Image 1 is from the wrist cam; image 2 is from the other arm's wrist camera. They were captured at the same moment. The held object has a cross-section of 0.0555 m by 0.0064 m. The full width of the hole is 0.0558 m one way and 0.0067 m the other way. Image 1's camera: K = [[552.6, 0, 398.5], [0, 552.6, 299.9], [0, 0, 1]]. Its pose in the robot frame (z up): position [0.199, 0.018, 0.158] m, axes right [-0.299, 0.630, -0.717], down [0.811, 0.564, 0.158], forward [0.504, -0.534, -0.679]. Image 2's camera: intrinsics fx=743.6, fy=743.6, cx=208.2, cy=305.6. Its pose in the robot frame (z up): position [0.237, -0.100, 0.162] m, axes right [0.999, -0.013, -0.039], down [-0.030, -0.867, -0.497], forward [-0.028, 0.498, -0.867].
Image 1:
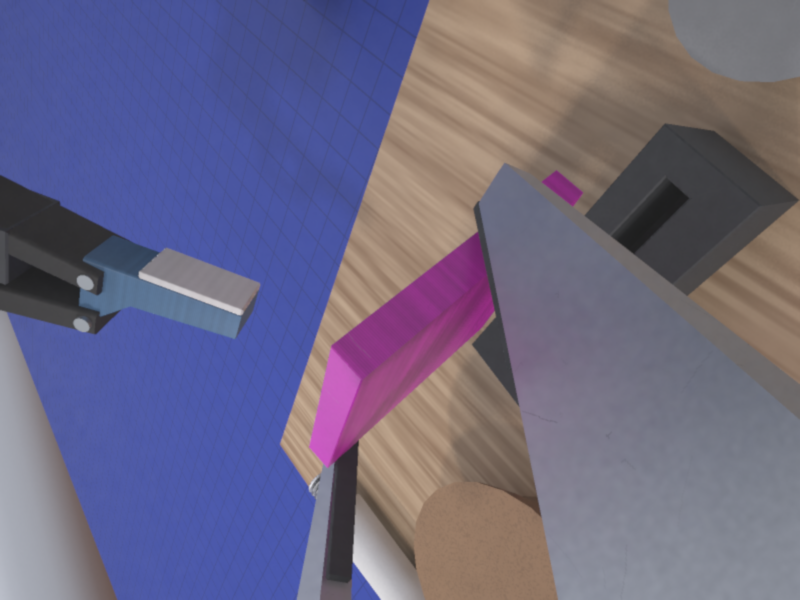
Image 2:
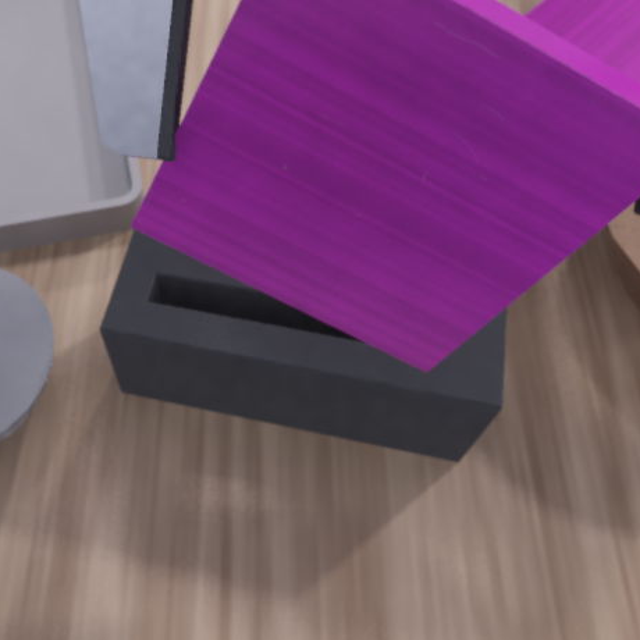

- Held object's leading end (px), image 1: [513, 263]
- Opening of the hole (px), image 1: [590, 276]
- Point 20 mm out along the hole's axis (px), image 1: [546, 288]
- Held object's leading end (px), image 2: [286, 289]
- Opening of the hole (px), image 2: [285, 311]
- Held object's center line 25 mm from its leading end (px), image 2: [367, 188]
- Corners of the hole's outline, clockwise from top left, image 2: [155, 273], [429, 323], [426, 353], [147, 300]
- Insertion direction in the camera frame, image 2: [0.04, 0.50, 0.87]
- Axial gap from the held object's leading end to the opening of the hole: 22.9 mm
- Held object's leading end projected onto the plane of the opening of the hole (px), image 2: [280, 350]
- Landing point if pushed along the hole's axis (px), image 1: [565, 252]
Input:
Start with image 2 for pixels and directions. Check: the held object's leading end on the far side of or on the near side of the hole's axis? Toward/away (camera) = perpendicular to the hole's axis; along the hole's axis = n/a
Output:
Near side
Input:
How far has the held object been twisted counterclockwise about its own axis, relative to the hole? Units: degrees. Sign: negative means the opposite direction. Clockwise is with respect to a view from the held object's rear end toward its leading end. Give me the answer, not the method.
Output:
-2.9
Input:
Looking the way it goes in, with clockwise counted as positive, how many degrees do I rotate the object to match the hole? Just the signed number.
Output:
-2.9
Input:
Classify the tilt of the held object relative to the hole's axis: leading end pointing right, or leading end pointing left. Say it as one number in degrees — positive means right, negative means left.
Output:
-23.6
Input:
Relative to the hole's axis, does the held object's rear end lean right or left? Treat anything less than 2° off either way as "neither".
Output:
Right
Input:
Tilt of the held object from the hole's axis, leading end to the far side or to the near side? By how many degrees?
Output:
11.2° to the near side
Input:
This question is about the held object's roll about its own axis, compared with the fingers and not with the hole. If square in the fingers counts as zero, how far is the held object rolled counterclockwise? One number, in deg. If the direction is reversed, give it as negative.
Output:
-3.5
